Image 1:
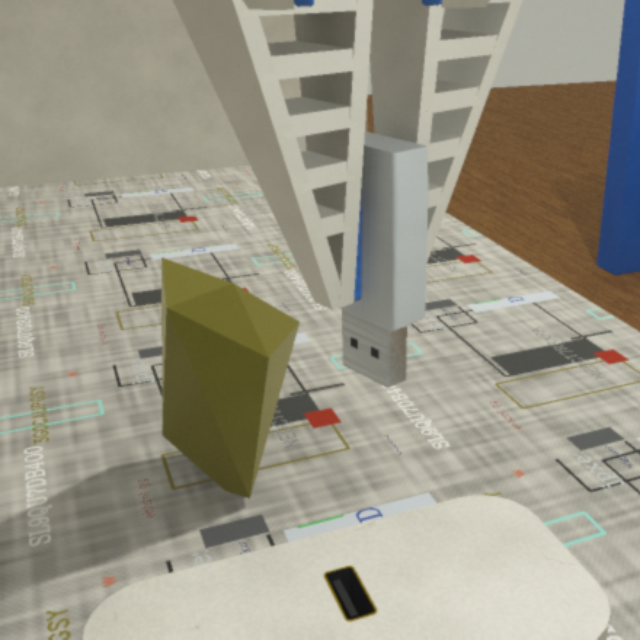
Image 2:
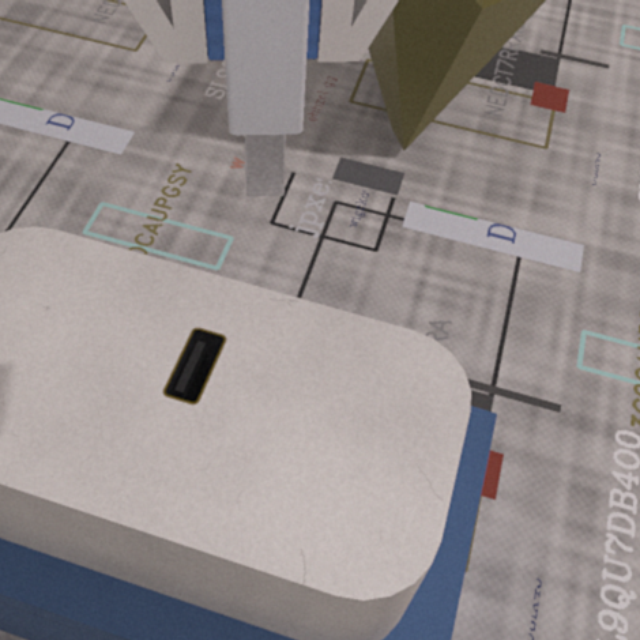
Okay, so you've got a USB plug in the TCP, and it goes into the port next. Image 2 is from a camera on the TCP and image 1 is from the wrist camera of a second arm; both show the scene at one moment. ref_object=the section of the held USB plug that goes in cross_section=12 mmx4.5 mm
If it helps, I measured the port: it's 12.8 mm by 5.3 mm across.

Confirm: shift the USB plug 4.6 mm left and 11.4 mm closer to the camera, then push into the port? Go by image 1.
Not yet. Roll the USB plug 21.5° clockwise, as seen from its rear end. Then make that move, and push it straight in.
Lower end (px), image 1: (373, 373)
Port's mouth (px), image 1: (349, 592)
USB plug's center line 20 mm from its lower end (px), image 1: (373, 266)
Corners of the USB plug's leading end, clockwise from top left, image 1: (341, 365), (360, 357), (407, 380), (388, 389)
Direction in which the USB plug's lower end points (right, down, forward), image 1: [-0.02, 0.92, 0.38]
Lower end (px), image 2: (263, 161)
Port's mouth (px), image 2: (195, 364)
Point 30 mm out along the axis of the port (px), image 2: (177, 243)
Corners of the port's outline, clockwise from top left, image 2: (195, 328), (225, 337), (195, 403), (163, 393)
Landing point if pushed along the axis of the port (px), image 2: (264, 333)
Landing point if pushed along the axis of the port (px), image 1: (374, 550)
